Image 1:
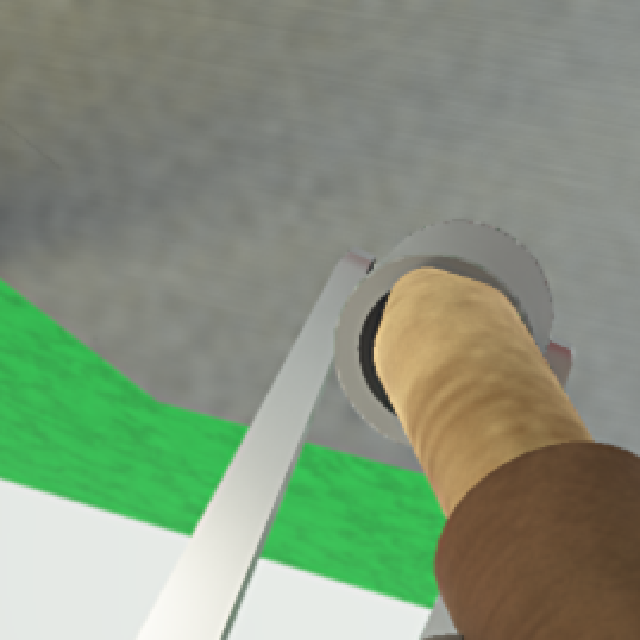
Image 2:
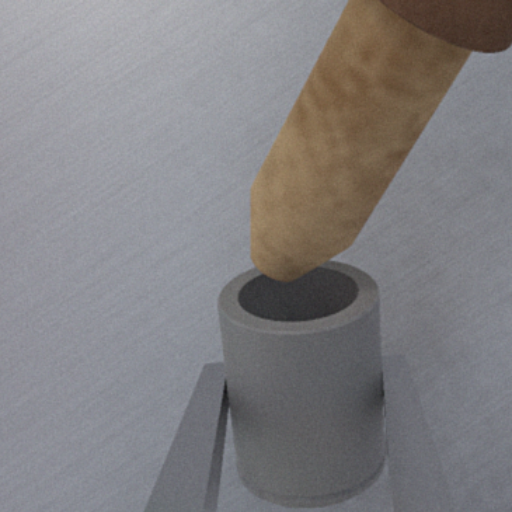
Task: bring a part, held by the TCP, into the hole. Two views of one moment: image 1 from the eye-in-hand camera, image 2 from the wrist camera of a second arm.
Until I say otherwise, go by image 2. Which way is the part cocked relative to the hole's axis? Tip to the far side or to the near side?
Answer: Far side
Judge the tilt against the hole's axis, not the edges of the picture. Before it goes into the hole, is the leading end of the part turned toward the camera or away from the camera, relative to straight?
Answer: away
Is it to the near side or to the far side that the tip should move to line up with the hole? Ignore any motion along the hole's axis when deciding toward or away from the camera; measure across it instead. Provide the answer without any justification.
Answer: Near side
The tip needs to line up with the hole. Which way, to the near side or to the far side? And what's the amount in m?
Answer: Near side, 0.0074 m
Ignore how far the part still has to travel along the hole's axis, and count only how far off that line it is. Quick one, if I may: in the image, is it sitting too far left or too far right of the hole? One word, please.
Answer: left
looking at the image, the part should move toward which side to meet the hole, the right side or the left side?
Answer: the right side
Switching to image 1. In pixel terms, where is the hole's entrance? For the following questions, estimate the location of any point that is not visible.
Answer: (434, 354)
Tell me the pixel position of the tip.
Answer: (423, 298)
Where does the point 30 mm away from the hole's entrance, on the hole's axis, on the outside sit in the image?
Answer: (403, 401)
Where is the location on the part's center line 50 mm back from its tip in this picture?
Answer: (539, 514)
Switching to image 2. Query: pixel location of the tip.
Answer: (275, 262)
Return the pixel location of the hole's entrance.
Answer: (298, 292)
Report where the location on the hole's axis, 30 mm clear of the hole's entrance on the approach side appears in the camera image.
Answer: (285, 126)
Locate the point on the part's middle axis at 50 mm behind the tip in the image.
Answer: (410, 25)
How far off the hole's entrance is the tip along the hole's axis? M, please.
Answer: 0.0027 m
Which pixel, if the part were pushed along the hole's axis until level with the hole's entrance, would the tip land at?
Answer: (276, 275)
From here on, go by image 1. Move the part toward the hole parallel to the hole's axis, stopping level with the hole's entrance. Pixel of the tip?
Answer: (426, 295)
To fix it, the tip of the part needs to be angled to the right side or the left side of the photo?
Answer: It needs to be angled to the right side.
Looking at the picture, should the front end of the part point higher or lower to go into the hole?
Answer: lower
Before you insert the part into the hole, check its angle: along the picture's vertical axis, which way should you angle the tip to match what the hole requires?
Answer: Down
